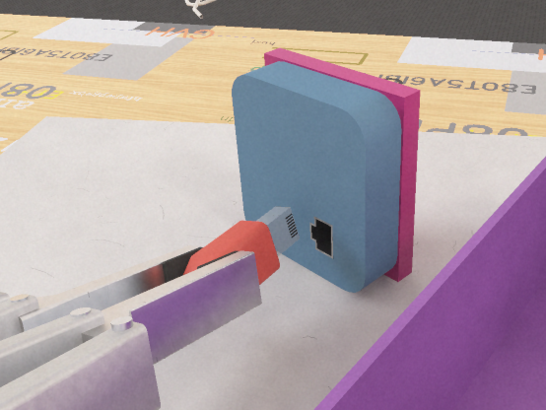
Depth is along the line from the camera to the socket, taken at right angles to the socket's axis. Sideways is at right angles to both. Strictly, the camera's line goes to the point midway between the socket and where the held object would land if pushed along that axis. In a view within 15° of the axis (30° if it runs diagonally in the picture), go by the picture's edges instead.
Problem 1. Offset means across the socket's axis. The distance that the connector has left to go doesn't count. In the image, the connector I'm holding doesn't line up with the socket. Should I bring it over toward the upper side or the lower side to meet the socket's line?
lower

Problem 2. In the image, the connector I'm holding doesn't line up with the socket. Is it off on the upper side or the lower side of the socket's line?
upper

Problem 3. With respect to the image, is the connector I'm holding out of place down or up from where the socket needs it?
up

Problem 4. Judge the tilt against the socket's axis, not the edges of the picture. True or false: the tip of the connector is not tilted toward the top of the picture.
False

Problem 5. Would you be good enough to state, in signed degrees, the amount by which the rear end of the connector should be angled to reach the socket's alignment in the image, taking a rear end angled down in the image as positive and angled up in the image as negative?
-7°

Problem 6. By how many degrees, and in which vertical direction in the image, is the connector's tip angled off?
7° up

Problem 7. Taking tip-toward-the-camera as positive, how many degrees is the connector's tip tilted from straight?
-8 degrees

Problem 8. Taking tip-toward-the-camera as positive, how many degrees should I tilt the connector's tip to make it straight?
8 degrees

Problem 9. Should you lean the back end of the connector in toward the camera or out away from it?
away

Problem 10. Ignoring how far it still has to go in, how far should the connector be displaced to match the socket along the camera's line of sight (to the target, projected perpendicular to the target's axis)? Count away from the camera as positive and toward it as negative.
-3.3 mm

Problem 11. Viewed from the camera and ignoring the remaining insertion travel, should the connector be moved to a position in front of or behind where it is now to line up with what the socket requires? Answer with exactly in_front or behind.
in_front

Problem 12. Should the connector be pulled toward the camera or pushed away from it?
pulled

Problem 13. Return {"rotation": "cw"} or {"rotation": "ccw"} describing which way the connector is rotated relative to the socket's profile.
{"rotation": "ccw"}
